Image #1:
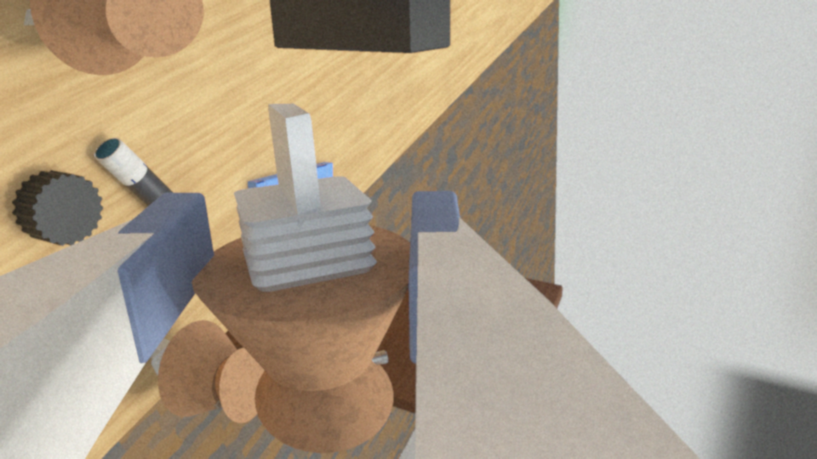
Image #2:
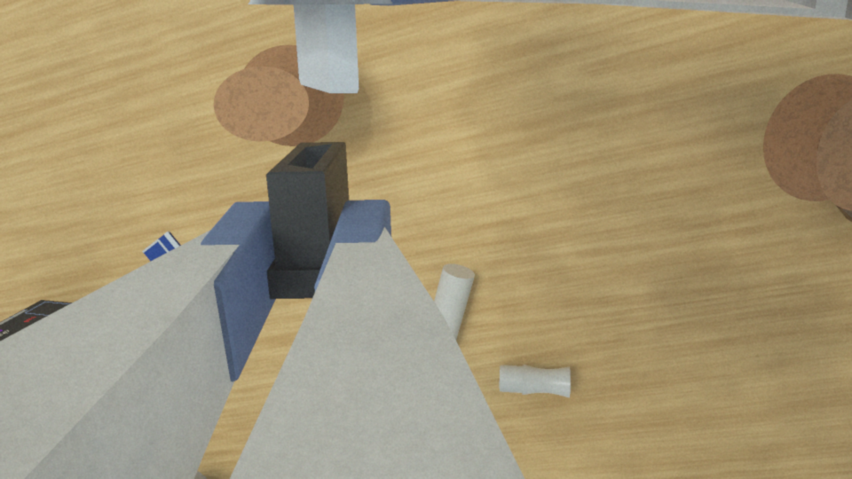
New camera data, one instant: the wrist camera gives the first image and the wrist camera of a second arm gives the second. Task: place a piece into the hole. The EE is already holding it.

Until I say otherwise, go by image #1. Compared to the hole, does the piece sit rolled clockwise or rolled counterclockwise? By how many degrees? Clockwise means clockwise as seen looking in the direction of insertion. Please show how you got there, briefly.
Across its tip, its midline runs from (276, 110) to (301, 108)
Matched to the hole, that would run from (279, 111) to (297, 107)
So it's rolled about 32° counterclockwise
=> Counterclockwise, 32 degrees
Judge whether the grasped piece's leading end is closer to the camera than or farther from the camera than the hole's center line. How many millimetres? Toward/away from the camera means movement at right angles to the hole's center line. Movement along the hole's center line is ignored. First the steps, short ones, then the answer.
Image #1: tip at (288, 109), hole at (358, 48)
Image #2: tip at (324, 87), hole at (310, 155)
Let g be the gap along the axis, d the offset away from image #1's camera, and s the offset to the right in image #1
s ≈ -14.0 mm
In image #1 it looks 11.3 mm out along the axis: 1.0 g - 0.08 d = 11.3
In image #2 it looks 4.6 mm across the axis (right is positive): -0.54 d - 0.84 s = 4.6
Solving: g = 12.4 mm, d = 13.3 mm
=> Farther, 13.3 mm
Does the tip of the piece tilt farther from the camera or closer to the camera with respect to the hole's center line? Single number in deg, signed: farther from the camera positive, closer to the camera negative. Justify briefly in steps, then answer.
Tip at (288, 109)
50 mm back along its center line: (315, 326)
If it were straight, that would be at (311, 323)
The difference has a component of 4.3 px closer to the camera
At about 2.21 px/mm, that's 4.3 / 2.21 = 1.9 mm
Its tail end leans asin(1.9 / 50) = 2° that way, so its tip points farther from the camera
=> +2
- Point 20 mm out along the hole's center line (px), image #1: (364, 158)
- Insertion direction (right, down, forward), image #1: [-0.03, -0.93, -0.37]
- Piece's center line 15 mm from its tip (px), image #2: (320, 20)
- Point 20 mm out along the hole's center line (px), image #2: (302, 57)
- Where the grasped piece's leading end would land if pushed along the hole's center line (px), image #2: (328, 139)
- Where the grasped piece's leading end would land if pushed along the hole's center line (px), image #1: (282, 46)
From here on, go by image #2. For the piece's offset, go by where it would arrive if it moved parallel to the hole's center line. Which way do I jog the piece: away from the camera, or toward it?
toward
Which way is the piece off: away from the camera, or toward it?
away
